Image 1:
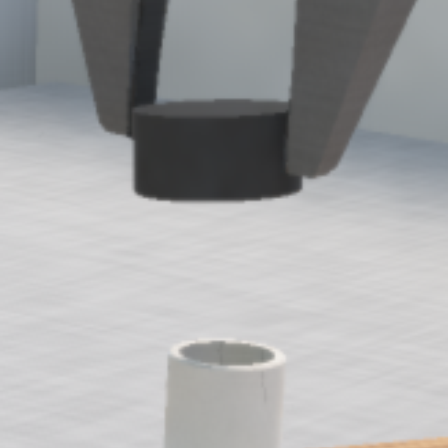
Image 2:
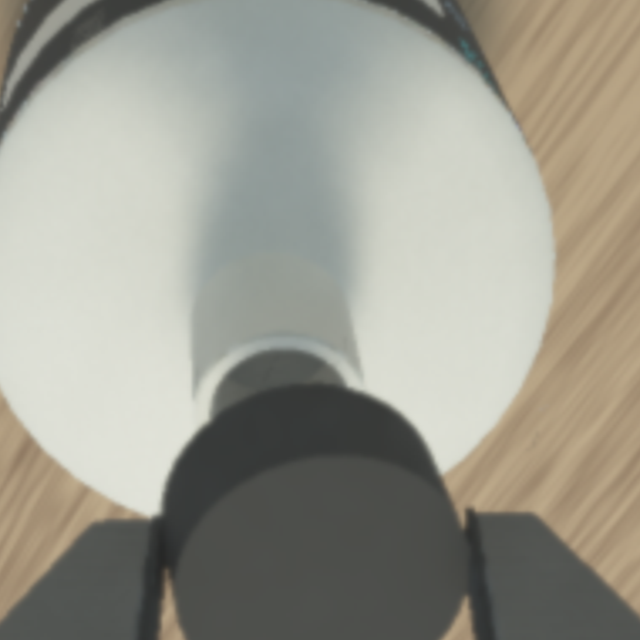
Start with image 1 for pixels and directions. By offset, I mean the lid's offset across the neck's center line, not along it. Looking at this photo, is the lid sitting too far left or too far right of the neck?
It's sitting too far left.
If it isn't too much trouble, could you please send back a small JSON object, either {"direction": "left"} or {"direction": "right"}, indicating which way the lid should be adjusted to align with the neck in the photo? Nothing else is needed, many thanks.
{"direction": "right"}
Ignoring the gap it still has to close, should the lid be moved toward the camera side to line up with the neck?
No
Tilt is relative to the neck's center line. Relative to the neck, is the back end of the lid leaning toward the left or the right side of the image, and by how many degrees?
Toward the left side, 4 degrees
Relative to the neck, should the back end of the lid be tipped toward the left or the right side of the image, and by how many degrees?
Toward the right side, 4 degrees
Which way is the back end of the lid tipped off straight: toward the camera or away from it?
The back end is tipped away from the camera.
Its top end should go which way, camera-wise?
Toward the camera.
